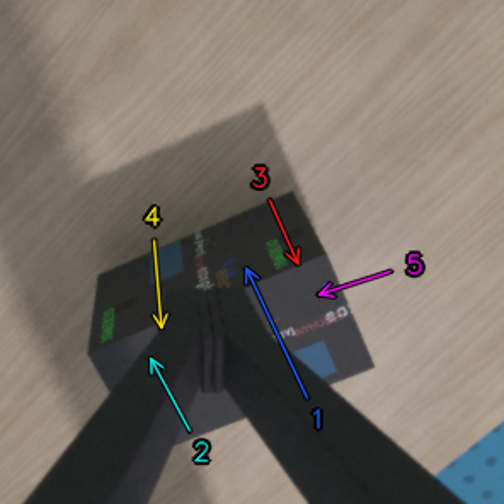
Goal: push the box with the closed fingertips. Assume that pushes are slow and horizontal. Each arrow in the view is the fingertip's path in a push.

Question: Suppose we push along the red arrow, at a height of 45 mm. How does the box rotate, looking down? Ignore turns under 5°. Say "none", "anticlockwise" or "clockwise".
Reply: clockwise
